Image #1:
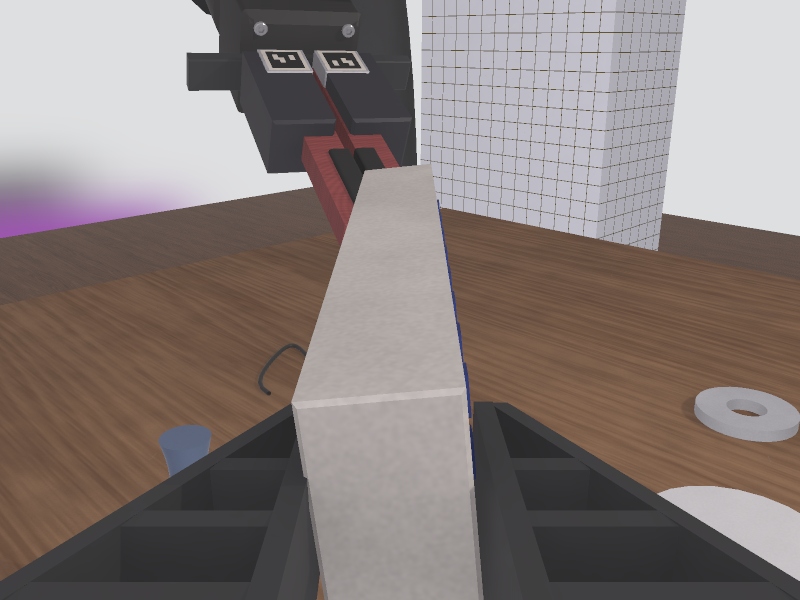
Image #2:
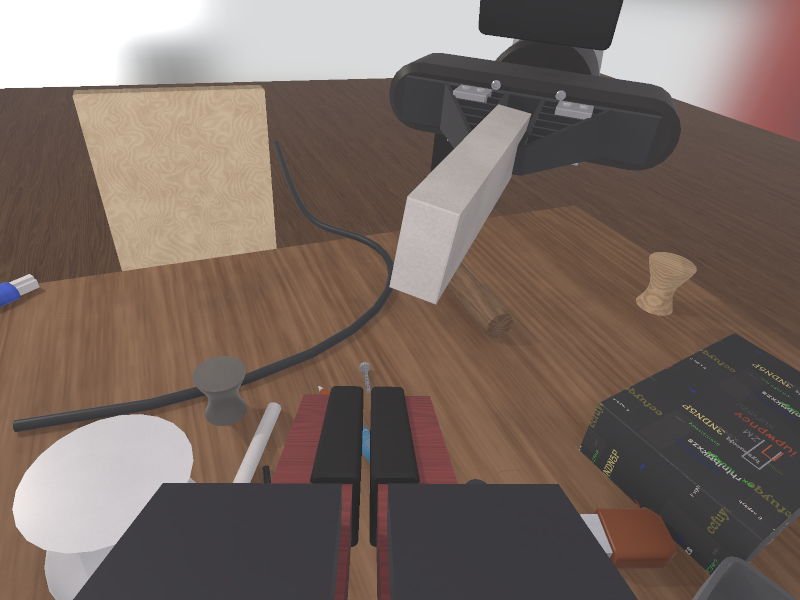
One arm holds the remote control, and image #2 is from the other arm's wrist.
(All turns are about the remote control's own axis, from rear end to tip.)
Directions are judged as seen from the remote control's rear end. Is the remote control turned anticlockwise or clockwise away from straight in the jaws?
anticlockwise
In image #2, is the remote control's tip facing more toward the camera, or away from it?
toward
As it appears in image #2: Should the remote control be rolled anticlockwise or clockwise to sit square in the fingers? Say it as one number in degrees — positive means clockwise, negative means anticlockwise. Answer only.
-6
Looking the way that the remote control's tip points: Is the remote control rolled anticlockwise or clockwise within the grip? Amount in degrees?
6° anticlockwise
